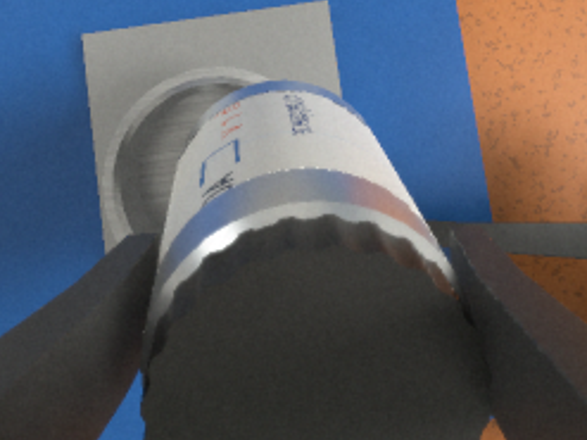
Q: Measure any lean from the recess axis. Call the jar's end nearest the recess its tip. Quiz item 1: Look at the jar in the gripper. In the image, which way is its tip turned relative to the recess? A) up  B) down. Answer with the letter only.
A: A
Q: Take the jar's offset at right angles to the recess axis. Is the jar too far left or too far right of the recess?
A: right
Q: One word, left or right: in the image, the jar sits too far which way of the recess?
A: right
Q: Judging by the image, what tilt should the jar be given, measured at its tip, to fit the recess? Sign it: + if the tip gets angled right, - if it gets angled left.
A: 5.8°
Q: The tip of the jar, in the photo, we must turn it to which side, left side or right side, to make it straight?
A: right
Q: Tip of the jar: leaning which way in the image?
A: Left
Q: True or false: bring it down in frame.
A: True
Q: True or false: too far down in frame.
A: False
